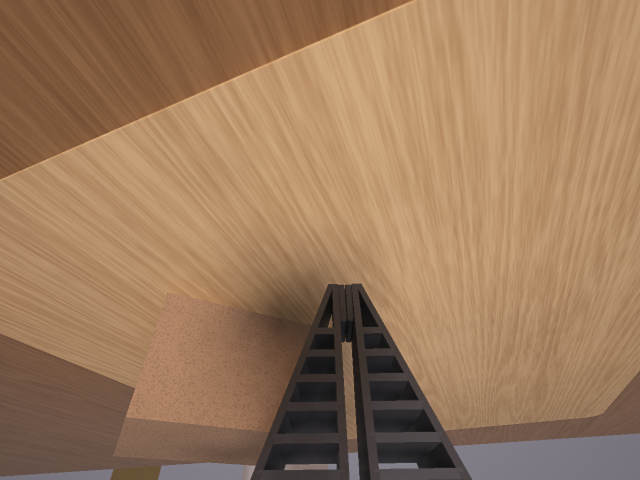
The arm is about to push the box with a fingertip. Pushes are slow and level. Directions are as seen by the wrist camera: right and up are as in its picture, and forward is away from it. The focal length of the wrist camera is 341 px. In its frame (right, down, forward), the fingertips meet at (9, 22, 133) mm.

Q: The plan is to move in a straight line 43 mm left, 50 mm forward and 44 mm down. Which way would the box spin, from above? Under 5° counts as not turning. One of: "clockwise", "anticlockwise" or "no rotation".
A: no rotation
